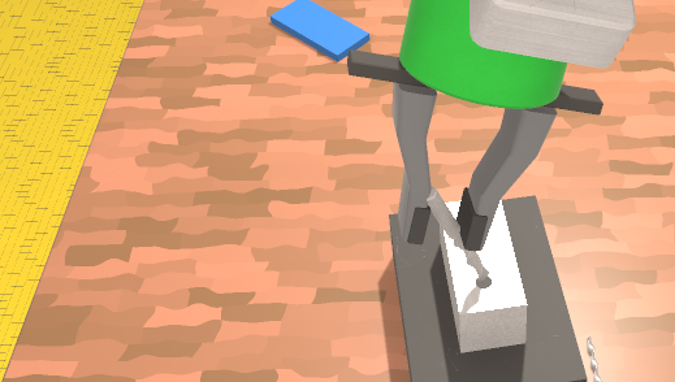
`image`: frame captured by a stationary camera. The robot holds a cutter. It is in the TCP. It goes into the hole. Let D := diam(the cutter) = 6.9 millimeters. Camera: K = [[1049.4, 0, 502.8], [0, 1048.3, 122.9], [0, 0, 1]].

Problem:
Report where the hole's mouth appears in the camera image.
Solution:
(483, 281)

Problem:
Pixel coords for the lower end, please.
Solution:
(483, 276)

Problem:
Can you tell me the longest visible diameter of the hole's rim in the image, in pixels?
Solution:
17 px

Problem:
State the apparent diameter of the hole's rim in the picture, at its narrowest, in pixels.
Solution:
14 px

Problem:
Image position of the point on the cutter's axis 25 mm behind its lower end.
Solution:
(466, 250)

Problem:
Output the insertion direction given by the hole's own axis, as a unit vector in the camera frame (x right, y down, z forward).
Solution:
[-0.01, 0.73, 0.69]

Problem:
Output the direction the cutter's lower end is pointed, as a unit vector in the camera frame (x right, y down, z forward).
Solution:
[0.29, 0.58, 0.76]

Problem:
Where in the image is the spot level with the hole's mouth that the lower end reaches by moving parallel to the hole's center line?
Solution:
(483, 279)

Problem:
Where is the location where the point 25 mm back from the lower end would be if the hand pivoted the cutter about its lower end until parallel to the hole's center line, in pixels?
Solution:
(483, 241)

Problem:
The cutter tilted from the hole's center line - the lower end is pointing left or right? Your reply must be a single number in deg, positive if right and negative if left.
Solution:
18

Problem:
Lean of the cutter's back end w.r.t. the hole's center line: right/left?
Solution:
Left

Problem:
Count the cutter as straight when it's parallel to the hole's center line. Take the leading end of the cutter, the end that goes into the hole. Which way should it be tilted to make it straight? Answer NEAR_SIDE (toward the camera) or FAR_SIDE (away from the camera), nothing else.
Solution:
NEAR_SIDE

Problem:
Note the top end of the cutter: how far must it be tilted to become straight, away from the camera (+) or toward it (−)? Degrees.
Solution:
9°

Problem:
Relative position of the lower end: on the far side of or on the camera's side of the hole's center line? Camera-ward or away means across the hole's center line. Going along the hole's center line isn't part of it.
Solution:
Far side

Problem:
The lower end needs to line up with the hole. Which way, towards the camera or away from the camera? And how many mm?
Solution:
Towards, 1 mm
